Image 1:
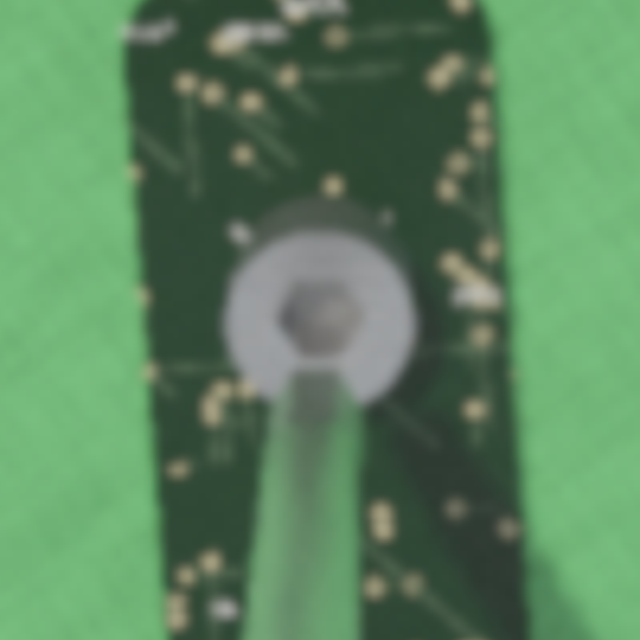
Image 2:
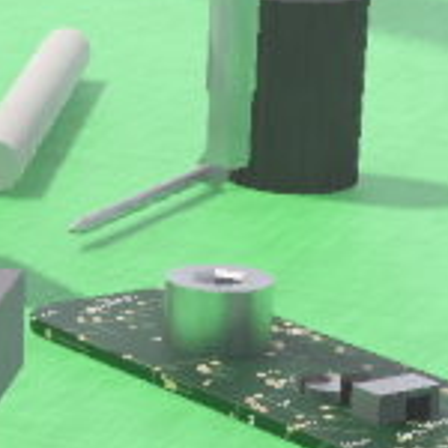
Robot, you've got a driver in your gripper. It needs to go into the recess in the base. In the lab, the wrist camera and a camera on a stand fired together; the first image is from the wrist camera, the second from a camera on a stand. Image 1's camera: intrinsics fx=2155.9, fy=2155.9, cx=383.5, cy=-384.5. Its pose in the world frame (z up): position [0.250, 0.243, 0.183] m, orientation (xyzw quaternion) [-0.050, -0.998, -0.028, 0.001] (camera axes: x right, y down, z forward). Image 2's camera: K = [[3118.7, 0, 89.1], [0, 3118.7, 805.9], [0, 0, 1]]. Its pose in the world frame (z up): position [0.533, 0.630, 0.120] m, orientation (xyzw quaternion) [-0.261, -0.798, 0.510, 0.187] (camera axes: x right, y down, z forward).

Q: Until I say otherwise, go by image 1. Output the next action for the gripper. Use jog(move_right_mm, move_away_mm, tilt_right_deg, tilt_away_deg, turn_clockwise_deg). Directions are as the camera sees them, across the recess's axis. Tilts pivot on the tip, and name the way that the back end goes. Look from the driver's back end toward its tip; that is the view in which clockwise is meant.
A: jog(-0.2, 0.0, 0, 0, -4)
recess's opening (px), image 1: (319, 323)
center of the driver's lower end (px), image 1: (316, 403)
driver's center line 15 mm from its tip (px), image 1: (310, 498)
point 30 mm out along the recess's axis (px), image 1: (308, 494)
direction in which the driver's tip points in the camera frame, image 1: [0.00, -0.06, 1.00]
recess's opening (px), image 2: (219, 277)
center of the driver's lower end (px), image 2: (226, 164)
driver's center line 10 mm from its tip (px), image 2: (230, 90)
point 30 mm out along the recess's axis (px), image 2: (230, 56)
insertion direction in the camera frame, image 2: [-0.03, 0.91, 0.41]
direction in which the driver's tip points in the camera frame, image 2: [-0.03, 0.91, 0.41]
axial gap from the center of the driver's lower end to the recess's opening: 16 mm
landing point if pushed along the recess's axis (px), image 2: (220, 277)
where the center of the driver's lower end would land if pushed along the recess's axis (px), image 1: (321, 322)
